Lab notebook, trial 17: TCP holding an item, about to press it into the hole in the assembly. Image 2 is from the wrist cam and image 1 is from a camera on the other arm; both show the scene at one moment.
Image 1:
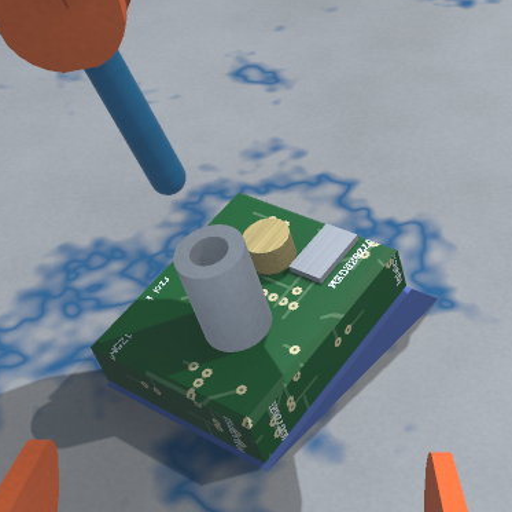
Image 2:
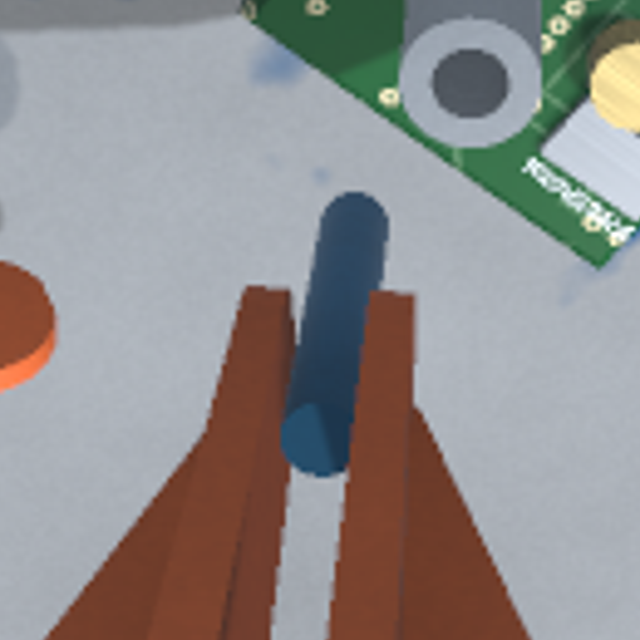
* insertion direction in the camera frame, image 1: [0.23, 0.73, 0.64]
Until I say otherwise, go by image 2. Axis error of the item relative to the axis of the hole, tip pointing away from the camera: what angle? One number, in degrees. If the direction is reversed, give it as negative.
6
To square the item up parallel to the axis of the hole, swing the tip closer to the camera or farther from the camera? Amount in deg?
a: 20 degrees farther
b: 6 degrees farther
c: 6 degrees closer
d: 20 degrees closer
c
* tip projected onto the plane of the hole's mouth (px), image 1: [214, 287]
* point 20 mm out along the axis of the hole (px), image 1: [166, 144]
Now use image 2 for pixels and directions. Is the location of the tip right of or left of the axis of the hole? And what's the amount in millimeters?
left, 7.2 mm
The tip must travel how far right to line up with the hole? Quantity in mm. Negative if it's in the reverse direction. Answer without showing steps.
7.2
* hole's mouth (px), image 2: [470, 83]
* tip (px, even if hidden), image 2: [356, 213]
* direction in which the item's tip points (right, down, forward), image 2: [0.02, -0.17, 0.98]
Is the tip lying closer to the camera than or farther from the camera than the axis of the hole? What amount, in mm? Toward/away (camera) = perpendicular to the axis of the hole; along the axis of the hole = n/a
farther, 1.7 mm
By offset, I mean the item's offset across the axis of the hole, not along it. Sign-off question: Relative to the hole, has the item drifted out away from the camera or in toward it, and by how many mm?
Out away from the camera, 1.7 mm
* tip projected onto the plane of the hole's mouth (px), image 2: [370, 97]
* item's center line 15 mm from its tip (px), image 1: [124, 100]
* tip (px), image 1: [175, 189]
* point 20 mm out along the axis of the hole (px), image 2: [465, 210]
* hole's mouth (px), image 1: [208, 251]
